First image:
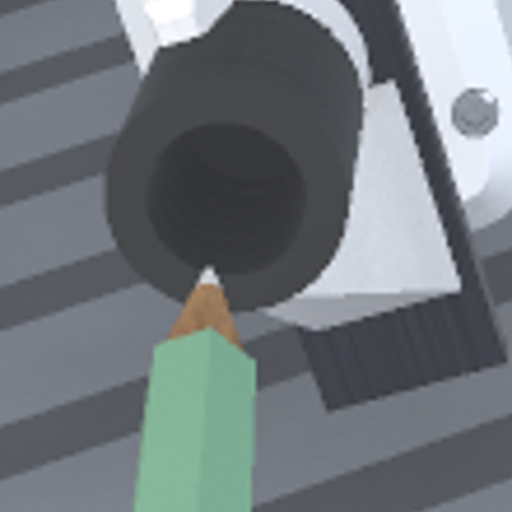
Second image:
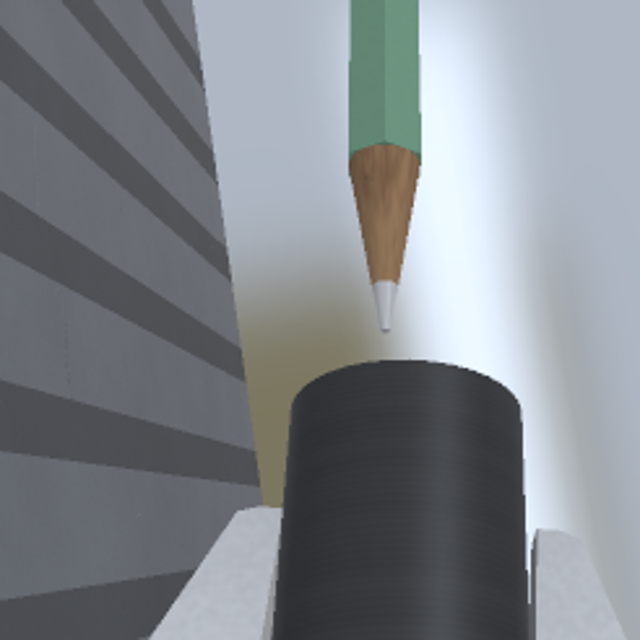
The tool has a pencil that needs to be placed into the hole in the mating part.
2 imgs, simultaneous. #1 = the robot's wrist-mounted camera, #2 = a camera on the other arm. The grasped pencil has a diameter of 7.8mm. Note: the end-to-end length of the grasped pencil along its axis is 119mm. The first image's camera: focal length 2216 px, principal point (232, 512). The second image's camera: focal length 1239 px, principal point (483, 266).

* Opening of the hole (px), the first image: (225, 200)
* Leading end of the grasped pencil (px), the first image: (209, 273)
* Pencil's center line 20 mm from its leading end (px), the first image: (199, 396)
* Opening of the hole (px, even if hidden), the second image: (406, 417)
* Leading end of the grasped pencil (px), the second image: (385, 330)
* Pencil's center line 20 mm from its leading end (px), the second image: (384, 143)
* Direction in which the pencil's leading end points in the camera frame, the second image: [0.04, 0.87, -0.50]
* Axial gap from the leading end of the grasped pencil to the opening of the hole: 9 mm
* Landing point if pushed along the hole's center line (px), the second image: (381, 421)
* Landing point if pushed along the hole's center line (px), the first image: (222, 227)

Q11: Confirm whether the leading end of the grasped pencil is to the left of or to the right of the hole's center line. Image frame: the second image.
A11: Left

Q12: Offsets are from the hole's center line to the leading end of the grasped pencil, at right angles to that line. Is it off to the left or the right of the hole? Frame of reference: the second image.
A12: left

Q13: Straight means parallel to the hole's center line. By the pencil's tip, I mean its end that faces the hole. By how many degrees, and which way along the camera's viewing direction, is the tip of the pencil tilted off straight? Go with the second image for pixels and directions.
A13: 4° away from the camera

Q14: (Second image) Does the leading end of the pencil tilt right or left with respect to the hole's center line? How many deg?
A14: 2° right

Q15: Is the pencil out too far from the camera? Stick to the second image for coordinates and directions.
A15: Yes

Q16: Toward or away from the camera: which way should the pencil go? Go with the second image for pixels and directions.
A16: Toward the camera
